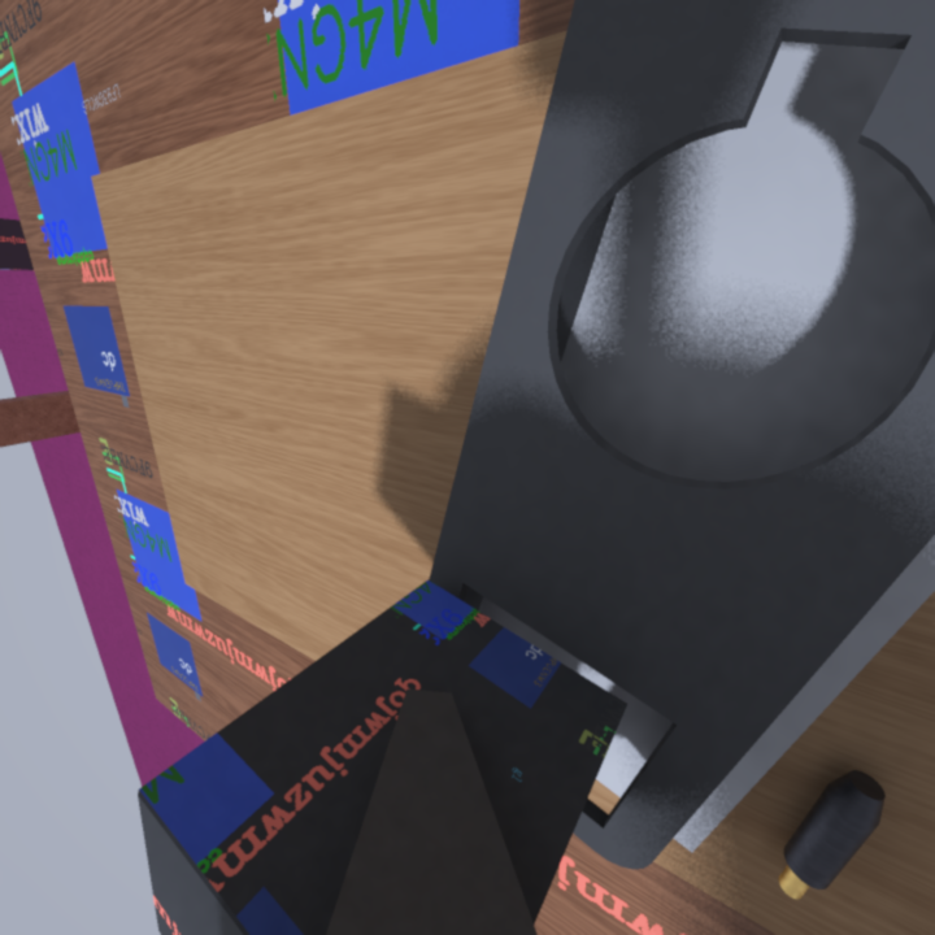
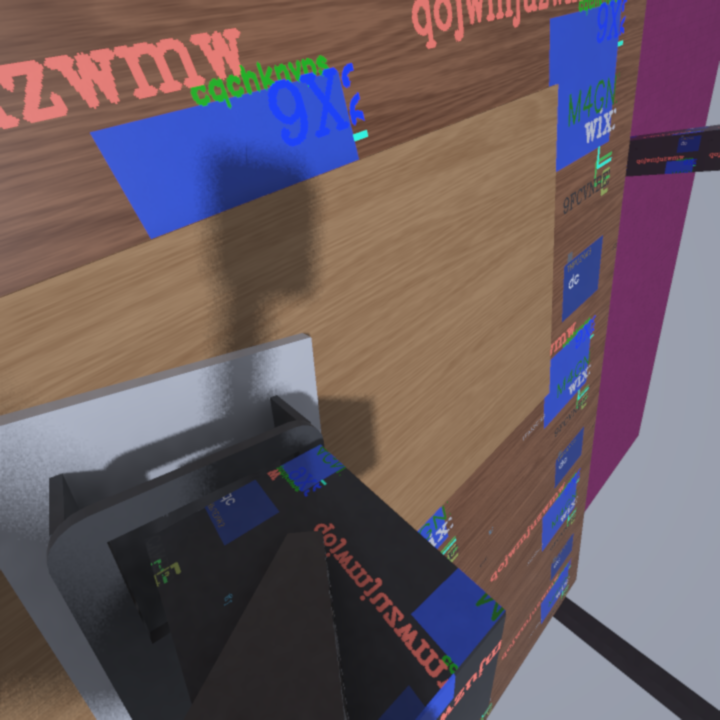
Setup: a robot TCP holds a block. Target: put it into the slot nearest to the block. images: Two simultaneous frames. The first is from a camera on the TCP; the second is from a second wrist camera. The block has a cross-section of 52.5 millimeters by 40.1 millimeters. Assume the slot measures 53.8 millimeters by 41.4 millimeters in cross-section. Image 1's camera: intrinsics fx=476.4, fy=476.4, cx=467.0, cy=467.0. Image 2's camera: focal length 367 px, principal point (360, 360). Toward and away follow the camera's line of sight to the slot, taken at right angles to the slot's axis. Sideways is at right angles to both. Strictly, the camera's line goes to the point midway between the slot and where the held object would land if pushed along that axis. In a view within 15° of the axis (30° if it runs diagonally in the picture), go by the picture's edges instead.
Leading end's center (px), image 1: (498, 694)
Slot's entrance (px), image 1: (532, 704)
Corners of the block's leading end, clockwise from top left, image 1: (428, 579), (628, 702), (572, 816), (406, 689)
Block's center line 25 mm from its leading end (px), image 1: (438, 772)
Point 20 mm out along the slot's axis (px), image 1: (490, 767)
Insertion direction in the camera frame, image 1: [0.55, -0.28, 0.79]
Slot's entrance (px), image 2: (230, 542)
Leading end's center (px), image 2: (257, 532)
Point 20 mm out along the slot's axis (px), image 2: (256, 590)
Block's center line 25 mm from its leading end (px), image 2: (296, 594)
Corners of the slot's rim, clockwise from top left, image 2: (106, 542), (299, 451), (311, 541), (152, 644)
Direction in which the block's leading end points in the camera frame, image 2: [-0.62, -0.32, 0.72]
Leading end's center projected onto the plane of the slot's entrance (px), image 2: (253, 526)
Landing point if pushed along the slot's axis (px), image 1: (504, 687)
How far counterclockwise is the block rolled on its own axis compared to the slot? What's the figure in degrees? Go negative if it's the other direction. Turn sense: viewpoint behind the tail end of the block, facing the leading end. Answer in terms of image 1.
3
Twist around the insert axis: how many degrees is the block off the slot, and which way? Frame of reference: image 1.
3°, counterclockwise
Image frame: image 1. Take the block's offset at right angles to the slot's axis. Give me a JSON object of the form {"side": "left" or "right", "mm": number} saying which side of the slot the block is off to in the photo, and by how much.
{"side": "left", "mm": 7.6}
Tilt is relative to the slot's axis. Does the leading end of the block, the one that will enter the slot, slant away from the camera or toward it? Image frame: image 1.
away
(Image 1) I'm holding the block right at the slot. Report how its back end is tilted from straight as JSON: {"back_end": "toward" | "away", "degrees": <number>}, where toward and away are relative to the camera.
{"back_end": "toward", "degrees": 2}
